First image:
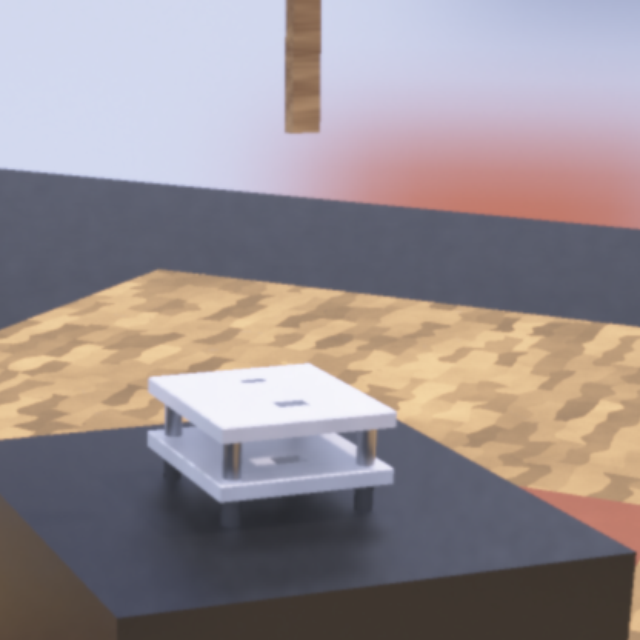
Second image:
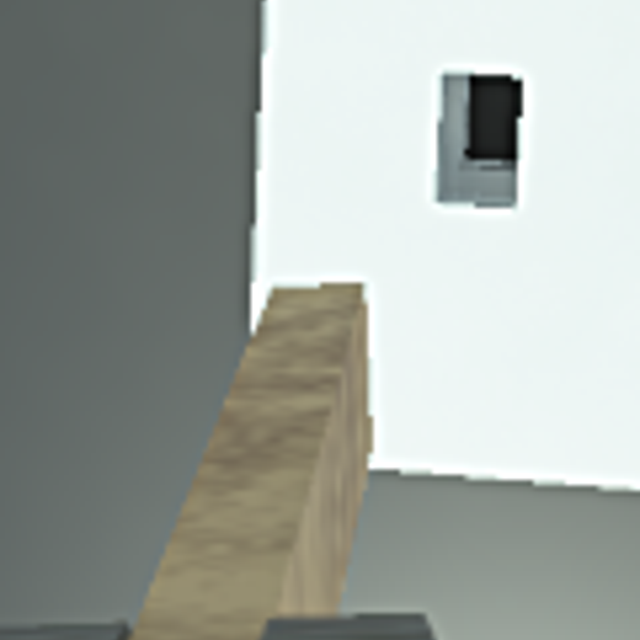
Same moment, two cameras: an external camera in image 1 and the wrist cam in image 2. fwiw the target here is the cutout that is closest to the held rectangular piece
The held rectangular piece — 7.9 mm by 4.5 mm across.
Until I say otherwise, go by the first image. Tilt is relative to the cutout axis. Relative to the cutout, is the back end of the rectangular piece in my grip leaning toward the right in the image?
No
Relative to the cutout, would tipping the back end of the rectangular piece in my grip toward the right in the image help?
Yes
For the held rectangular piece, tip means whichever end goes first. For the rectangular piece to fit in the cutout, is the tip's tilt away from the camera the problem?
No
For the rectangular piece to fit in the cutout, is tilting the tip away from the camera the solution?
Yes
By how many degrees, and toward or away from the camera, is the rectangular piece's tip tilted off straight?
4 degrees, toward the camera.
